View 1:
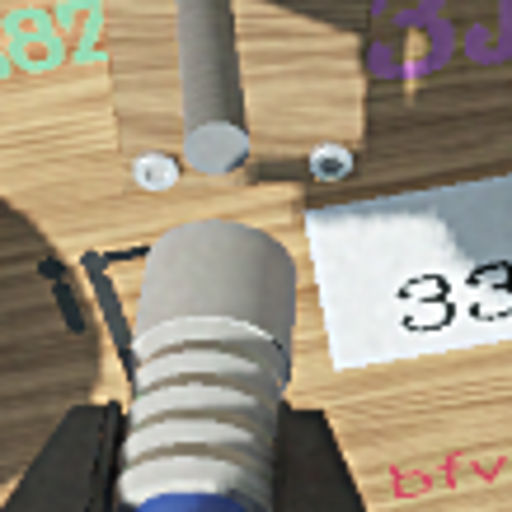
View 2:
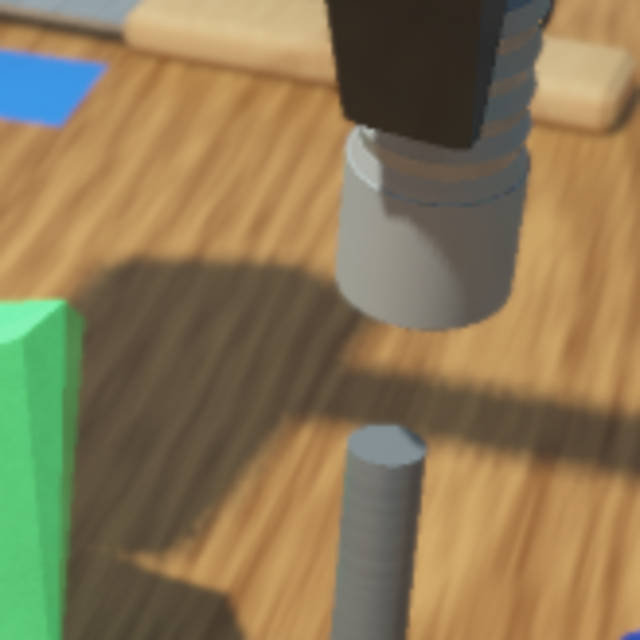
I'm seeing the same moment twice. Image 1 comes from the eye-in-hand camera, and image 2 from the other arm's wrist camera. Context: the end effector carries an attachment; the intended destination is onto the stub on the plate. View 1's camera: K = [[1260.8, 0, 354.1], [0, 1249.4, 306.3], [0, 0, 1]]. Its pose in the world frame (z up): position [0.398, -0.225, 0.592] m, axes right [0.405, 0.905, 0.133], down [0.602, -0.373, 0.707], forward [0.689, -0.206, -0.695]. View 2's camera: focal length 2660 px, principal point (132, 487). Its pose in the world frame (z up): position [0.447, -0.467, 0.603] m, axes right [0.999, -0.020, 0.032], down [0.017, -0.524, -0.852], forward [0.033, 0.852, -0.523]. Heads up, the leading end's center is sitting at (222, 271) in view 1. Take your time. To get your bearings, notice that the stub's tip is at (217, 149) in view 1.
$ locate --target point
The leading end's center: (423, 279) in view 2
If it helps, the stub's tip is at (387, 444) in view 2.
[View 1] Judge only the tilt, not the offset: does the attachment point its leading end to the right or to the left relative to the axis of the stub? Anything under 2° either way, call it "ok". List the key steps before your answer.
Leading end at (222, 271)
20 mm back along its center line: (204, 429)
If it were straight, that would be at (235, 420)
The difference has a component of 31.8 px to the left
At about 11.05 px/mm, that's 31.8 / 11.05 = 2.9 mm
Its rear end leans asin(2.9 / 20) = 8° that way, so its leading end points to the right
Answer: right
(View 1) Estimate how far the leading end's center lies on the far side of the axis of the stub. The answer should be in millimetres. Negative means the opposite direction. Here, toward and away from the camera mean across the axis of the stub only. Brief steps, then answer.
View 1: leading end at (222, 271), stub at (217, 149)
View 2: leading end at (423, 279), stub at (387, 444)
Let g be the gap along the axis, d the offset away from view 1's camera, and s the offset to the right in view 1
s ≈ -0.7 mm
In view 1 it looks 12.4 mm out along the axis: 0.62 g + 0.79 d = 12.4
In view 2 it looks 14.5 mm out along the axis: 0.86 g - 0.14 d + 0.48 s = 14.5
Solving: g = 17.6 mm, d = 1.9 mm
Answer: 1.9
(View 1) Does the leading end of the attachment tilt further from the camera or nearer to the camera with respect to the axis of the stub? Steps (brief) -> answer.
If it were straight, the attachment would be seen about 44° from end-on
It's seen about 47° from end-on
Its rear end leans 47 - 44 = 3° further from the camera, so its leading end points nearer to the camera
Answer: nearer
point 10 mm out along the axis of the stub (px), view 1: (222, 207)
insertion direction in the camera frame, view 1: [-0.13, -0.71, 0.70]
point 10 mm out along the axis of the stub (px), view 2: (396, 347)
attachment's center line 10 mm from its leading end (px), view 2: (435, 183)
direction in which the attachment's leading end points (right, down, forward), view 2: [-0.03, 0.76, 0.65]
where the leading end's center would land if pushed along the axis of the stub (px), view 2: (406, 453)
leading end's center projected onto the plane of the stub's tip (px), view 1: (212, 164)
